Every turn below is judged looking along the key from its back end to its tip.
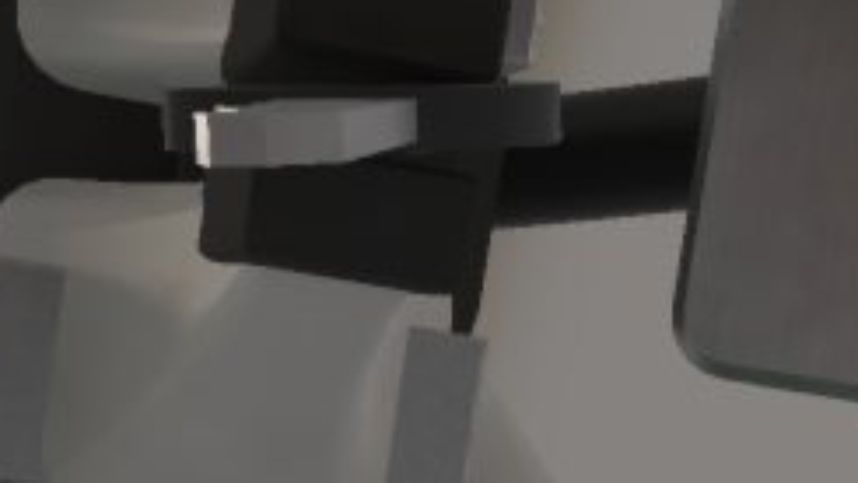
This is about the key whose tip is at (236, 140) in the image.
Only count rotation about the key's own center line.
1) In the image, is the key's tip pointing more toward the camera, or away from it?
toward

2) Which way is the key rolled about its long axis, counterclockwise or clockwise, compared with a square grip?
clockwise
